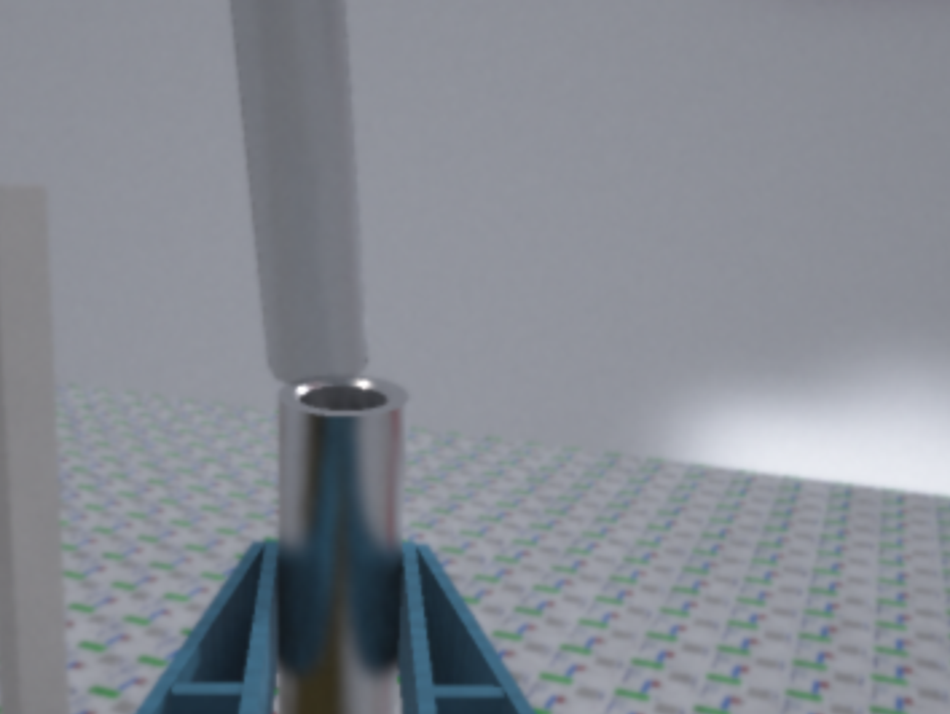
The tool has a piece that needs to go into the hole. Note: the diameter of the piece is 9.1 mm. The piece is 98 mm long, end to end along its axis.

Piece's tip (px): (319, 370)
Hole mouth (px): (343, 394)
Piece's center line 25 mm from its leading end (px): (294, 78)
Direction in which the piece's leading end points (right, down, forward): [0.06, 0.93, 0.37]
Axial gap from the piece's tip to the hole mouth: 10.2 mm
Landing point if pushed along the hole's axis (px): (318, 476)
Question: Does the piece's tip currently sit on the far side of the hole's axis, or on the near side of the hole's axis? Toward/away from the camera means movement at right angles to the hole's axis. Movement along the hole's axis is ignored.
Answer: Near side
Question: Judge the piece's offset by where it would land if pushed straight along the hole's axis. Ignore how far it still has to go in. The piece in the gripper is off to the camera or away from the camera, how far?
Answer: To the camera, 23.8 mm.
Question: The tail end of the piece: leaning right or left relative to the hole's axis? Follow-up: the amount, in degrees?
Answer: Left, 5 degrees
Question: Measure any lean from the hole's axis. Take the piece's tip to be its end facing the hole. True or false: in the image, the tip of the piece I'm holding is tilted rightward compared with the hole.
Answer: True
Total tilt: 6 degrees
